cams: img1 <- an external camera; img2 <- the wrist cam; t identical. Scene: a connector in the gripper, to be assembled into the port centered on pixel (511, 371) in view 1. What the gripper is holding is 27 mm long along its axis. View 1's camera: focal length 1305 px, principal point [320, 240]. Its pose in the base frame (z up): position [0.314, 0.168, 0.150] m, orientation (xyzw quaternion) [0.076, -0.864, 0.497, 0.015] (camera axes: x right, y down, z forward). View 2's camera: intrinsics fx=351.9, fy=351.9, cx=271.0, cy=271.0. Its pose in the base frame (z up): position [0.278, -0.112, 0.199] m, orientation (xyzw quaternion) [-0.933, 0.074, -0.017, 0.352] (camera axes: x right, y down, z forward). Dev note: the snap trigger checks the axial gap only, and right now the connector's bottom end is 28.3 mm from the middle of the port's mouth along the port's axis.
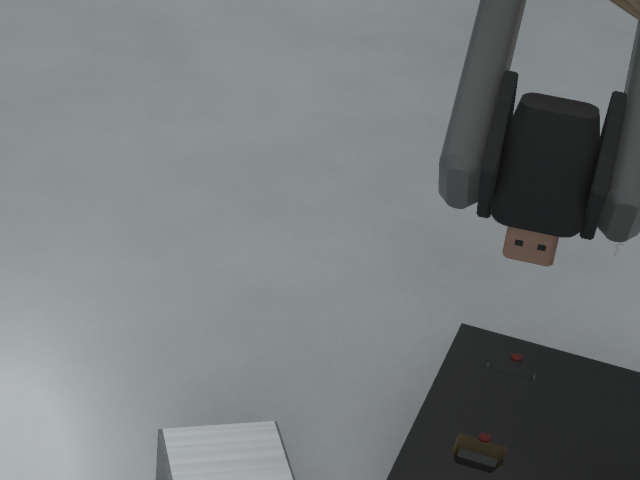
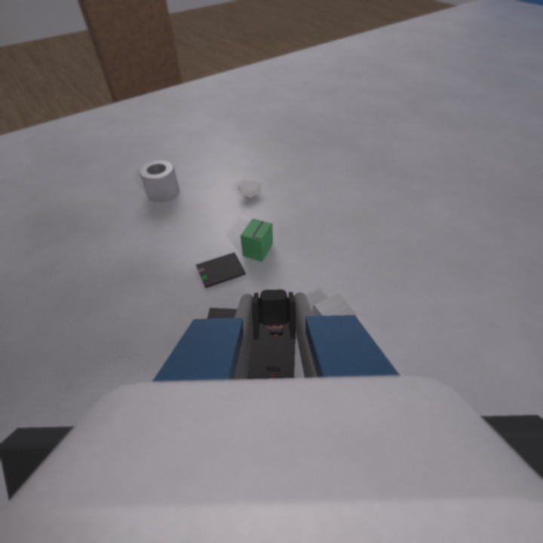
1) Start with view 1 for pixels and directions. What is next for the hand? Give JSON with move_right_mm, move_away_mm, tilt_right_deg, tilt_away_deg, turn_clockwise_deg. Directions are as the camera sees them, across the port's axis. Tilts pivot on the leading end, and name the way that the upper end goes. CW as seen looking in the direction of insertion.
{"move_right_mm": 1.3, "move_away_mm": 9.1, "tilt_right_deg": 0, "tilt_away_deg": 0, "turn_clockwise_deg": 5}
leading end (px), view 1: [527, 259]
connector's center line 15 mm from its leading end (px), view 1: [544, 177]
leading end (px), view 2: [274, 327]
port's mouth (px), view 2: [273, 368]
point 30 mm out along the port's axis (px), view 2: [272, 341]
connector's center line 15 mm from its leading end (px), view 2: [273, 310]
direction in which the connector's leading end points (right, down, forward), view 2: [0.02, 0.66, 0.75]
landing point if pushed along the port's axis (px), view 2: [275, 353]
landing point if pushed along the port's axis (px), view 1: [497, 398]
